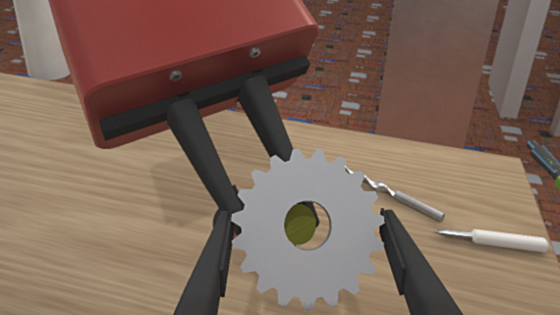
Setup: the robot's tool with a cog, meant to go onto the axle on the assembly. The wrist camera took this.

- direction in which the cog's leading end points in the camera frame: [-0.01, 0.30, 0.95]
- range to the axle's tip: 16.5 cm
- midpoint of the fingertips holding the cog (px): (306, 220)
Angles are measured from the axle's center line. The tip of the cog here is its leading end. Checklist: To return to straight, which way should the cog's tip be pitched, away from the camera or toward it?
The tip should be pitched 21° toward the camera.
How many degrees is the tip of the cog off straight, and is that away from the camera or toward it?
21°, away from the camera
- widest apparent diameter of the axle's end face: 41 px
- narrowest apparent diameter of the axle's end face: 36 px
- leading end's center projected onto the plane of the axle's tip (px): (294, 224)
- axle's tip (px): (298, 224)
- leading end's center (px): (306, 224)
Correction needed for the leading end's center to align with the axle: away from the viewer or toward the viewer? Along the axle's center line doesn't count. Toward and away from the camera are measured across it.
away
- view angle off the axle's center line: 23°
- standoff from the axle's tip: 10.6 mm
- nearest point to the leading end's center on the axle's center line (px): (311, 224)
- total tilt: 21°
